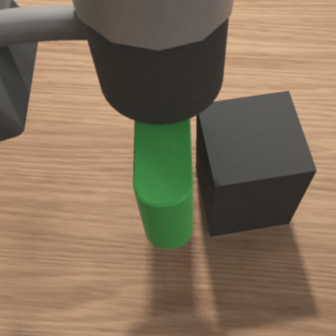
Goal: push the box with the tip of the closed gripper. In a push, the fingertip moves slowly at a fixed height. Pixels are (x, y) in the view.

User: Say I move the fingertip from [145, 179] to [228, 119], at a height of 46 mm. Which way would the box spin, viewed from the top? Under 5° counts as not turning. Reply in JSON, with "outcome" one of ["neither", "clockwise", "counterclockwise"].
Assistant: {"outcome": "clockwise"}

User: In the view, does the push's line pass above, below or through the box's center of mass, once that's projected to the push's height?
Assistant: Above it

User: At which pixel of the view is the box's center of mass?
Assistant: [246, 168]

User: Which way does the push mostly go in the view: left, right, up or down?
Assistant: right
